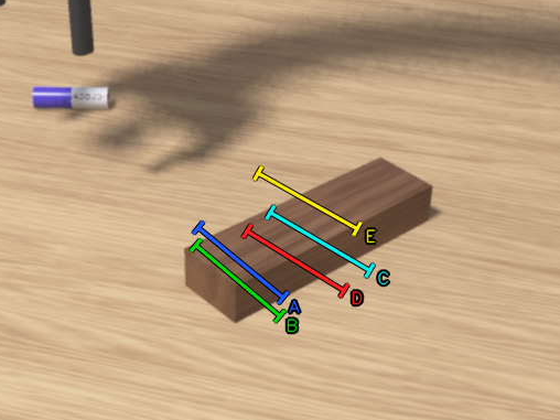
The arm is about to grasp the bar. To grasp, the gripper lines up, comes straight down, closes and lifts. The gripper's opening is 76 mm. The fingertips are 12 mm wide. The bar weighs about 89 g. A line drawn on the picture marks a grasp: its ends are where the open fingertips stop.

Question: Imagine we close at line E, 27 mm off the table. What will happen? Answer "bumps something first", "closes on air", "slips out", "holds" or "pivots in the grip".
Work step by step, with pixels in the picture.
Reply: Open fingertips: [258, 173] and [357, 228]
Way in: clear.
Between the pads: nothing. They close 3 mm short of it.
Answer: closes on air
